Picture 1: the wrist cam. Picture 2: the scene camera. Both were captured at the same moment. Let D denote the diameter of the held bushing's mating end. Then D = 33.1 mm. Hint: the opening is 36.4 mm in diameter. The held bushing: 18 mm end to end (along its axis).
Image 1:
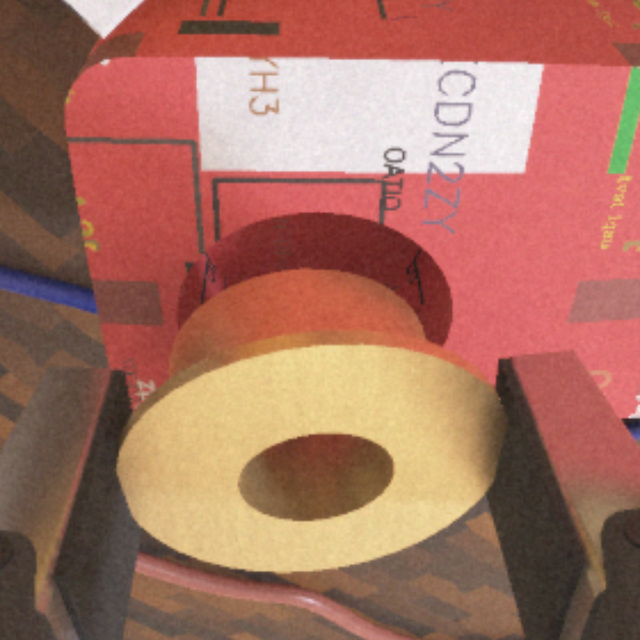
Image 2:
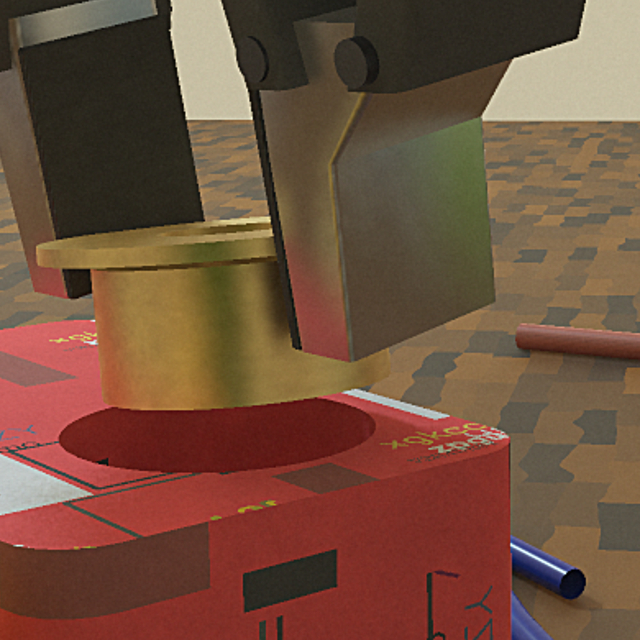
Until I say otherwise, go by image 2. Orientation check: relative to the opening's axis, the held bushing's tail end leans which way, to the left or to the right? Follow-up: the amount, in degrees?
Left, 3°
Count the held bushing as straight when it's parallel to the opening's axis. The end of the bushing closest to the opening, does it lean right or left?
It leans right.
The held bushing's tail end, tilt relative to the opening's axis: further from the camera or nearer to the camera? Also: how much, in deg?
Further, 5°
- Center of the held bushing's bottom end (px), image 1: (298, 366)
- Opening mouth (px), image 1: (315, 323)
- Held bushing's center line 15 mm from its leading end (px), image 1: (313, 459)
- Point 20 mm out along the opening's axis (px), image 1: (318, 444)
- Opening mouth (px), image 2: (218, 429)
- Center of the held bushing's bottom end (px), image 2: (247, 384)
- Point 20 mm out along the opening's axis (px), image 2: (213, 258)
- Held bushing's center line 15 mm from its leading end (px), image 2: (236, 255)
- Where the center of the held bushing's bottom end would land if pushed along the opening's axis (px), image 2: (249, 428)
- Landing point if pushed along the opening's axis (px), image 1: (298, 338)
